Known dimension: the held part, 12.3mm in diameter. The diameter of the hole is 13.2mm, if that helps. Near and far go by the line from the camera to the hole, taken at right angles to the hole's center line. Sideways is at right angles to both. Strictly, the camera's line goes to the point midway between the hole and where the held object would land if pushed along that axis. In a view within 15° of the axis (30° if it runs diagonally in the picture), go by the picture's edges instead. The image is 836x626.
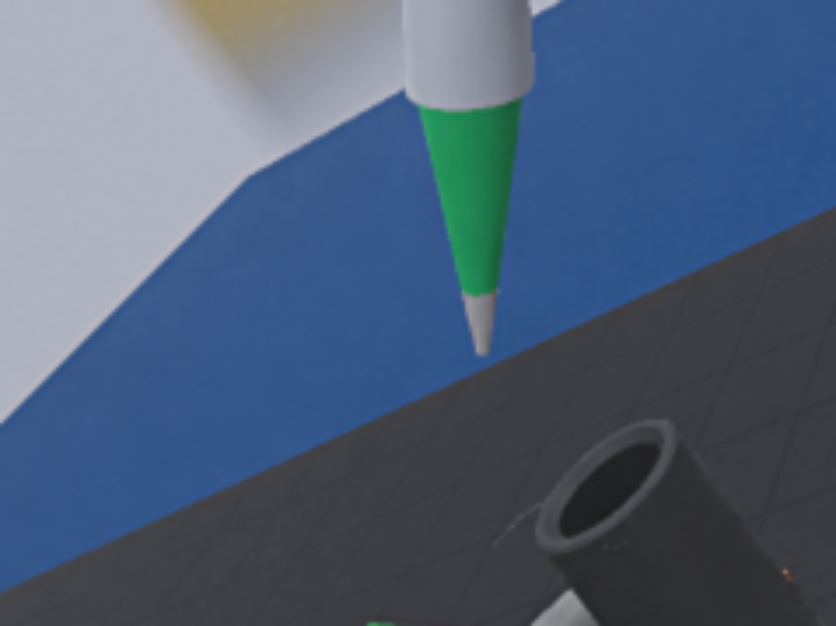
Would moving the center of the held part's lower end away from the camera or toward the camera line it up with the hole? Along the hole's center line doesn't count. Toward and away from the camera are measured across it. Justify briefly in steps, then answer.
Leading end at [483, 352], hole at [604, 481]
Gap along the axis ≈ 20.4 mm
Pushed straight in, it lands at [597, 500]
Its miss has a component of 10.0 px toward the camera
Scale that way ≈ 3.94 px/mm
Offset = 10.0 / 3.94 = 2.5 mm
=> Away

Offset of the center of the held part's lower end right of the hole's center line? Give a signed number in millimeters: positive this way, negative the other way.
-1.7

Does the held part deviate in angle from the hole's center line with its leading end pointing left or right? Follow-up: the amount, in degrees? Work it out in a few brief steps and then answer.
Leading end at [483, 352]
30 mm back along its center line: [470, 74]
If it were straight, that would be at [305, 122]
The difference has a component of 157.1 px right
At about 10.65 px/mm, that's 157.1 / 10.65 = 14.8 mm
Its back end leans asin(14.8 / 30) = 30° that way, so its leading end points left
=> Left, 30 degrees

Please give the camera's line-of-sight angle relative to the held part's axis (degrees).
61 degrees
